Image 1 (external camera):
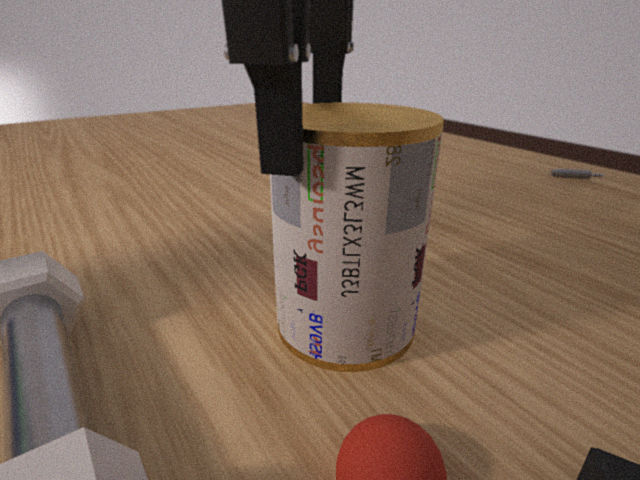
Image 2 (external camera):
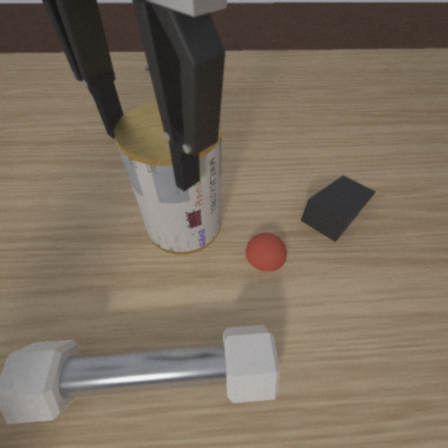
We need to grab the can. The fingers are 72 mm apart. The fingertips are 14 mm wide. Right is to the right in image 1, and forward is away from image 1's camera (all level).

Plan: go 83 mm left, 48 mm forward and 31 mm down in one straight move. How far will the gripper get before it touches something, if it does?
All the way
